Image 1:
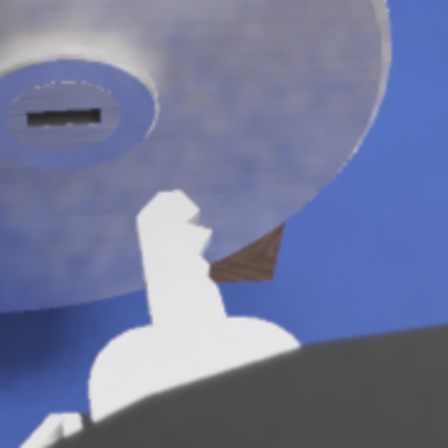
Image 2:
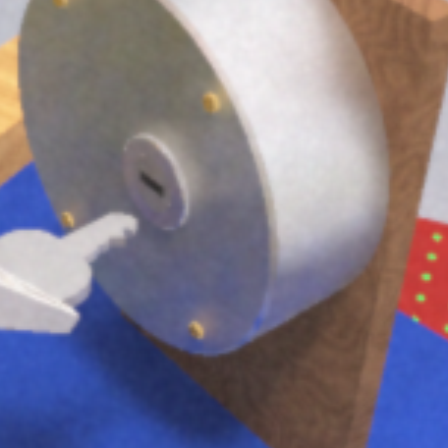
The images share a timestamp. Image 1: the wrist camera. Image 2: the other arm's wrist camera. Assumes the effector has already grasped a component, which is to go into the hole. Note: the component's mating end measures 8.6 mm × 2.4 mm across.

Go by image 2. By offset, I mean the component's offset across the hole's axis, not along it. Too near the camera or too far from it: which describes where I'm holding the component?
Too near the camera.
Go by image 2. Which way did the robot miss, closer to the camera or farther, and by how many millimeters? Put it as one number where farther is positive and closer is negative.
-10.6 mm
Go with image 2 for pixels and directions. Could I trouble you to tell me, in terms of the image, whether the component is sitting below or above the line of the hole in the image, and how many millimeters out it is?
Below, 6.2 mm
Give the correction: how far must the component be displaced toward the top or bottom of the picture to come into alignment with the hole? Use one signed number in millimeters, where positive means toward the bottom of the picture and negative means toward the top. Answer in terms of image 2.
-6.2 mm
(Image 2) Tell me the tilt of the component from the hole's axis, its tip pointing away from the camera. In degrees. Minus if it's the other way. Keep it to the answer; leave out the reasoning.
2
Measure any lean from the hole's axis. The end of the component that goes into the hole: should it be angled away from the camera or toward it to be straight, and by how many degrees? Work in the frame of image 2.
Toward the camera, 2°
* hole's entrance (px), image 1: (63, 117)
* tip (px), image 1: (169, 197)
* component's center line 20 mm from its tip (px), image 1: (192, 342)
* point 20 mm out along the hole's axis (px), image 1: (73, 252)
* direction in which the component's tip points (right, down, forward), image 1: [-0.10, -0.88, 0.46]
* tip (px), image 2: (133, 221)
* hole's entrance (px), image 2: (151, 184)
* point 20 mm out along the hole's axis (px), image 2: (84, 214)
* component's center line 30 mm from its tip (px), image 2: (25, 276)
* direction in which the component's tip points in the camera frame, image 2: [0.71, -0.43, 0.56]
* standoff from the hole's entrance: 14.9 mm
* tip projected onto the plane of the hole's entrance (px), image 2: (183, 198)
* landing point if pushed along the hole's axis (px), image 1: (158, 97)
